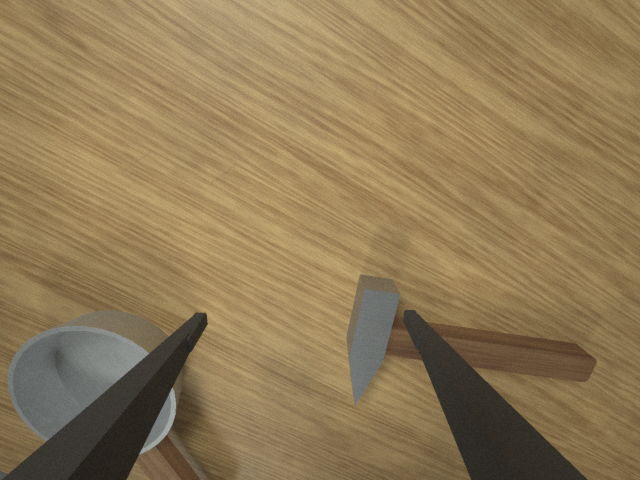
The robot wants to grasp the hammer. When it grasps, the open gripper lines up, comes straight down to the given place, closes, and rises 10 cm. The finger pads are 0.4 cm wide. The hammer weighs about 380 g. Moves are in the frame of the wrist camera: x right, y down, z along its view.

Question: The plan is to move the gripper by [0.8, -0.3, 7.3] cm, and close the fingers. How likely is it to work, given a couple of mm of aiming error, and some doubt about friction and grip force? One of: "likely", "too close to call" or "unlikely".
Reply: unlikely

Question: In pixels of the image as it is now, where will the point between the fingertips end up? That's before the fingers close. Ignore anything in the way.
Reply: [321, 288]

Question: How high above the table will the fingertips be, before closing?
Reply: 1.1 cm

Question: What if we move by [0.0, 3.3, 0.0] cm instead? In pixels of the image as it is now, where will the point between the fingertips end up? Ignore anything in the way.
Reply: [305, 385]

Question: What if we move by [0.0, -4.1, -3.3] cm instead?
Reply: [301, 229]

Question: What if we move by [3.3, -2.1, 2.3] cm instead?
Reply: [366, 270]

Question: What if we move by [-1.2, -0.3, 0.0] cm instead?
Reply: [280, 310]

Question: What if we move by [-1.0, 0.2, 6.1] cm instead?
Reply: [294, 298]

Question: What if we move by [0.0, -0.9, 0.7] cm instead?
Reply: [306, 295]

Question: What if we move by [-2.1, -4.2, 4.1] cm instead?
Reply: [274, 231]

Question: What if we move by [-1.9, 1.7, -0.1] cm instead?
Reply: [265, 352]
